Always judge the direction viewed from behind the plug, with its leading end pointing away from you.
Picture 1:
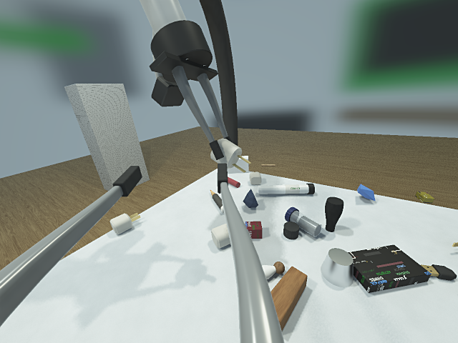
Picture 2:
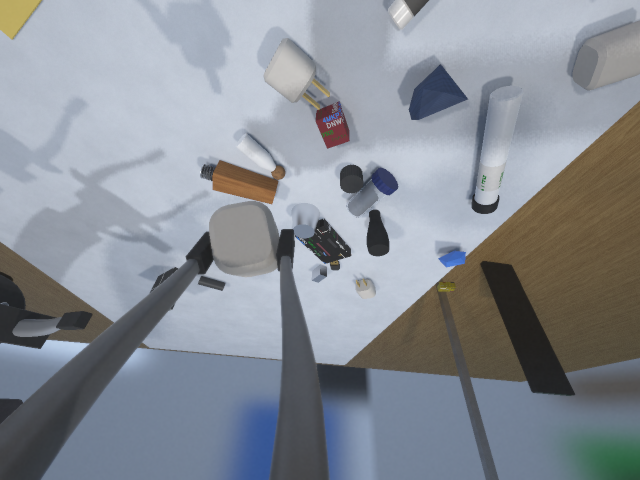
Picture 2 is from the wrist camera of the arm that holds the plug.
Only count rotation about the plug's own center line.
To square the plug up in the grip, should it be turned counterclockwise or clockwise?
Clockwise

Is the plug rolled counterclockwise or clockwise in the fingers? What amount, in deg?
Counterclockwise, 10.5°
